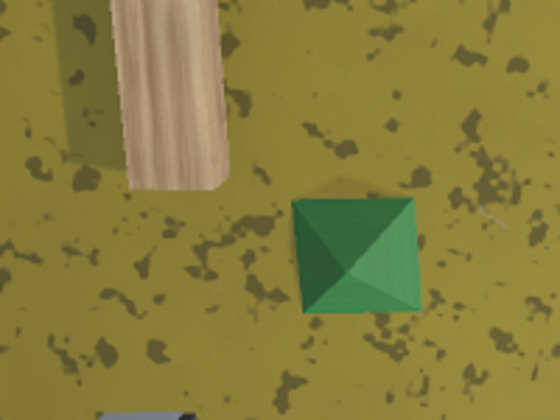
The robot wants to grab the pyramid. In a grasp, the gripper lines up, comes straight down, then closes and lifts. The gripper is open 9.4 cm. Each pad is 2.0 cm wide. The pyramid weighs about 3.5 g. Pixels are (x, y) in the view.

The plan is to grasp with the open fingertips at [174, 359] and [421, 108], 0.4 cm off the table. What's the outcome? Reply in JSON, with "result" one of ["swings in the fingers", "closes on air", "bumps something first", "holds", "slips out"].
{"result": "slips out"}
